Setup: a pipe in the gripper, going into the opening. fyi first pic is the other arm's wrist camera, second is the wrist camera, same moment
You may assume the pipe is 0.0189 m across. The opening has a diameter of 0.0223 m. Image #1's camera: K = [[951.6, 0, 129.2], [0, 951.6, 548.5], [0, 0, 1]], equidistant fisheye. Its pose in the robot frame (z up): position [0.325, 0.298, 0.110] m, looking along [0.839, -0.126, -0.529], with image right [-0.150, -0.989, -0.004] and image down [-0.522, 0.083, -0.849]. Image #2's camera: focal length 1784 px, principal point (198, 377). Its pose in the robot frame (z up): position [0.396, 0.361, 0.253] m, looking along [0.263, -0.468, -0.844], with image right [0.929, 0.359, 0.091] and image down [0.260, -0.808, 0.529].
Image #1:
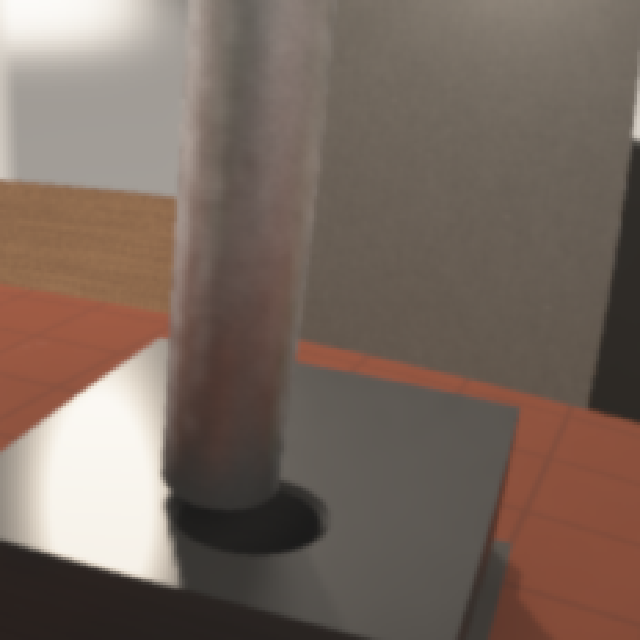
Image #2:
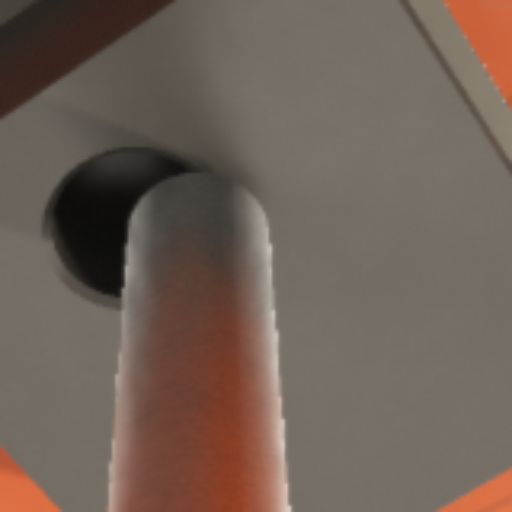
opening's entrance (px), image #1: (250, 512)
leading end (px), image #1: (220, 476)
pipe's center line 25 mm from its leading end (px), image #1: (234, 331)
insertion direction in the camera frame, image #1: [0.00, 0.85, 0.53]
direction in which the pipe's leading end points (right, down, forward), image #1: [-0.04, 0.80, 0.60]
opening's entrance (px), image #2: (134, 230)
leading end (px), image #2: (198, 236)
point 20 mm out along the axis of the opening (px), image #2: (143, 304)
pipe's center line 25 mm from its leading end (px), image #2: (198, 330)
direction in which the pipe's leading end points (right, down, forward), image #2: [0.00, -0.53, 0.85]
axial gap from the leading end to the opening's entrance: 2 mm
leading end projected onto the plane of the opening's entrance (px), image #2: (196, 228)
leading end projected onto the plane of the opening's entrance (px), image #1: (219, 489)
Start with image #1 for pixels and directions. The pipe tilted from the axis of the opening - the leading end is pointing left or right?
left
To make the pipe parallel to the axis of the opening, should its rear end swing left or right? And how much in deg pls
left, 2.8°
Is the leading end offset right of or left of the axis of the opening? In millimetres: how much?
left, 5 mm
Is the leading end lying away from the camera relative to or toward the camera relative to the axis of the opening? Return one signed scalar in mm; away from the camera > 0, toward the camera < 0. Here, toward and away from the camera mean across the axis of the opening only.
+7
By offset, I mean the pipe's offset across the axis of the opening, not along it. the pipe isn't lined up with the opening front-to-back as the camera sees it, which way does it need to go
forward, toward the camera
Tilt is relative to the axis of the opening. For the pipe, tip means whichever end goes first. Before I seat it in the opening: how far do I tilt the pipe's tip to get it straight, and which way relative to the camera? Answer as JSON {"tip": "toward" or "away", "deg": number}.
{"tip": "toward", "deg": 4.4}
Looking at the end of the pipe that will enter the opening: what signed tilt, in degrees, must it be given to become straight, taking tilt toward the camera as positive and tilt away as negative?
4.4°
